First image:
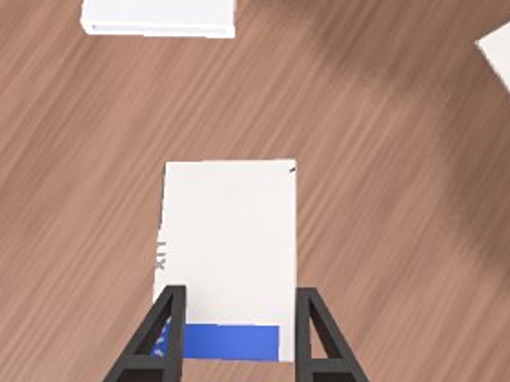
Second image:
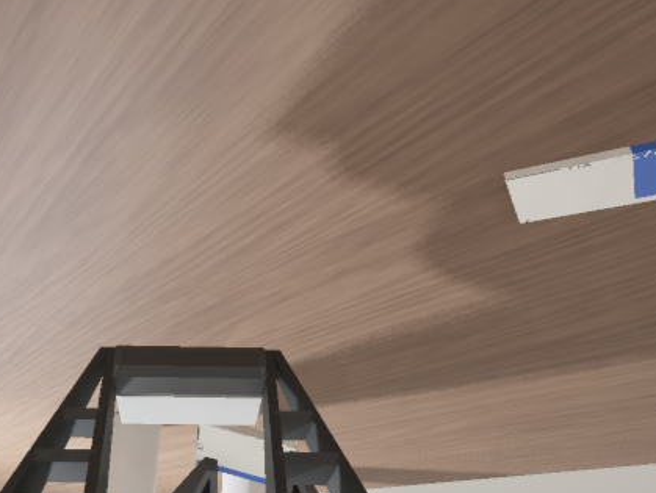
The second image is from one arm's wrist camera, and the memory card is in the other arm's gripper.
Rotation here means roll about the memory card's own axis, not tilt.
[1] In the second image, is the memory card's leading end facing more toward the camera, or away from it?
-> Toward

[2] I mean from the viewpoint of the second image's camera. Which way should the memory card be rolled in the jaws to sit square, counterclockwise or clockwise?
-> Counterclockwise
